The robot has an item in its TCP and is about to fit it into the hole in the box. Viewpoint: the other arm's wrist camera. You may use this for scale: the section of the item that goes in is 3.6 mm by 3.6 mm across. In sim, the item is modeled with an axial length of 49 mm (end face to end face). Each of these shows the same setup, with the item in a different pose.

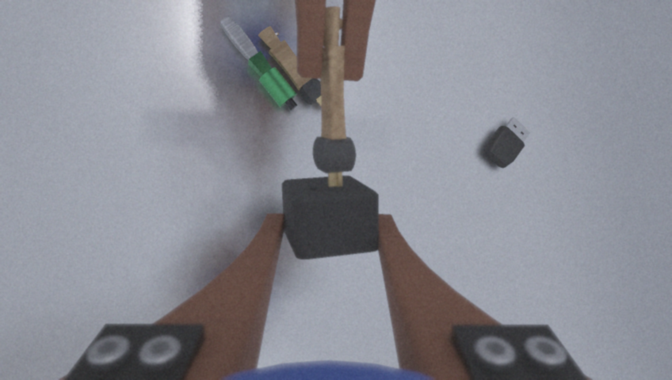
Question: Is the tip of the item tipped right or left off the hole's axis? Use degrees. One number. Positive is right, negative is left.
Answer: 0

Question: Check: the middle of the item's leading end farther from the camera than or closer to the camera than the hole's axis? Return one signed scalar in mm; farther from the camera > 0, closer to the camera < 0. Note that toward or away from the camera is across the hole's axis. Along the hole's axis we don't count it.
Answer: -4

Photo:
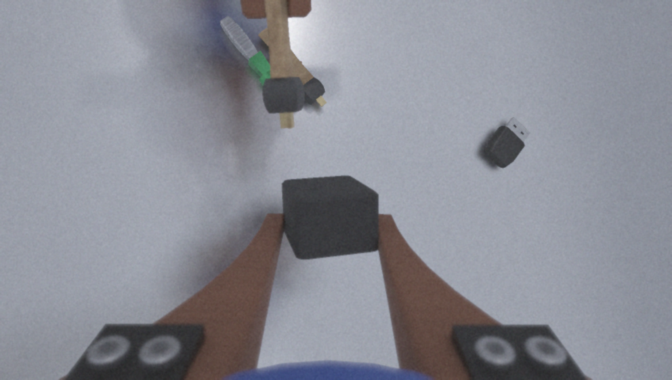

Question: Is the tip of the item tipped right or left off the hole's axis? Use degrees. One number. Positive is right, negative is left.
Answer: 2

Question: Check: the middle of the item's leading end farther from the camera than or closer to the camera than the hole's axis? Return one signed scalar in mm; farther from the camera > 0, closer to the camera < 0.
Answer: -1

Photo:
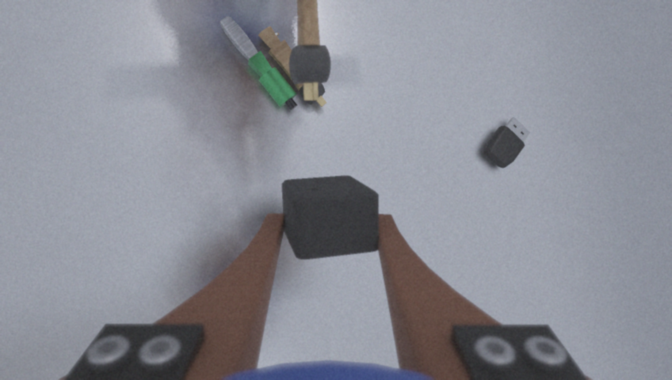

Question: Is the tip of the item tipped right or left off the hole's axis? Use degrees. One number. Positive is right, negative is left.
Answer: 0

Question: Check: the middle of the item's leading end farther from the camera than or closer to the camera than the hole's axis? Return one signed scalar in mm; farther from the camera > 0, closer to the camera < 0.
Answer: -5

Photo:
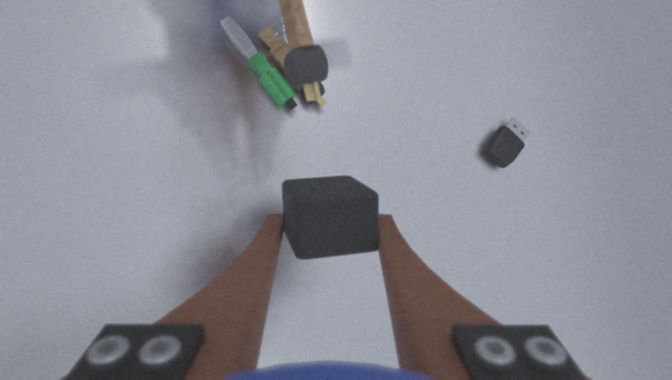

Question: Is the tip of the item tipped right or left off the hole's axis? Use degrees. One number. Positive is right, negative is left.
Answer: 11

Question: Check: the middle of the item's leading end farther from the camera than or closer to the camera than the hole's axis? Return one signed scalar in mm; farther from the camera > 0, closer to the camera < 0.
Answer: -2

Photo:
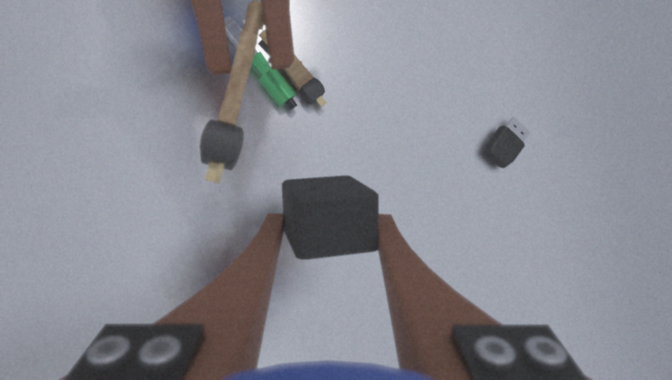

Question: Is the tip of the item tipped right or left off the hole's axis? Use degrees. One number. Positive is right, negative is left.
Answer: -16

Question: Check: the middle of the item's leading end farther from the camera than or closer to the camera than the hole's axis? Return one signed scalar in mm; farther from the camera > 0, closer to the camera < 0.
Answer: -20

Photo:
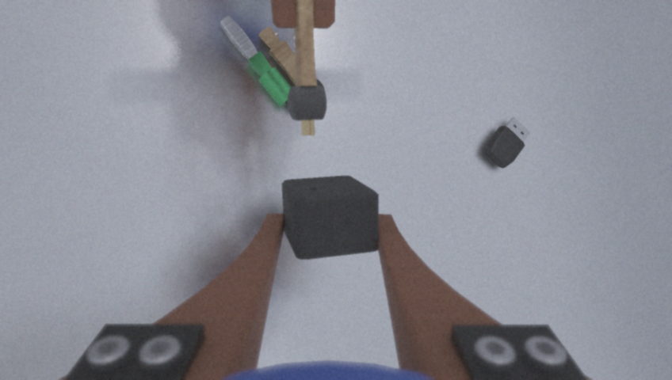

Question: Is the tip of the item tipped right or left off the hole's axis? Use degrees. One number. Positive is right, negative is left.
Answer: 0

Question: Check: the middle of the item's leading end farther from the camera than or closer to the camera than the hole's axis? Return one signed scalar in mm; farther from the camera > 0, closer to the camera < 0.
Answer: 0

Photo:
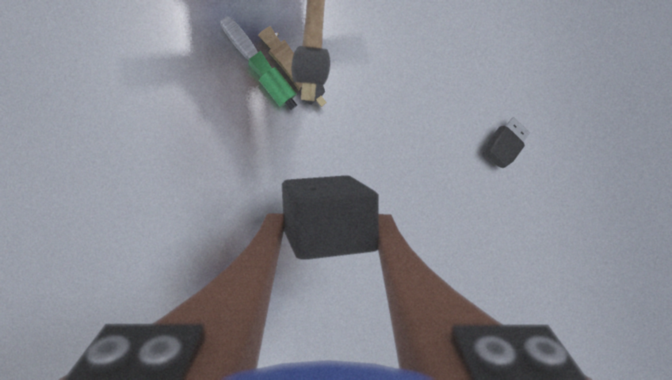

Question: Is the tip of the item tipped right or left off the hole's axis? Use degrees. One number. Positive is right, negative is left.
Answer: -7

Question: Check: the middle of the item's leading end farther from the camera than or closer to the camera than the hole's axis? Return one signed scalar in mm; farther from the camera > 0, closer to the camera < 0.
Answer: -2
